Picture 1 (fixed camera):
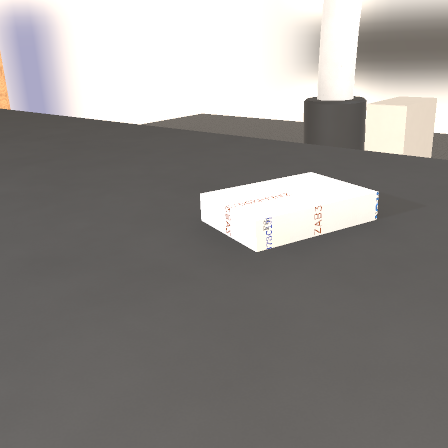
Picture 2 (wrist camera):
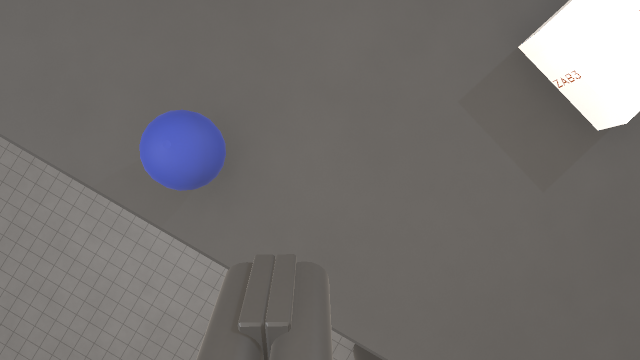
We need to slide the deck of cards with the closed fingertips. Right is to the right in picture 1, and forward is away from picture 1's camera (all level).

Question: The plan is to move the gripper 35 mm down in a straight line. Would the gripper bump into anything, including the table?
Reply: No.
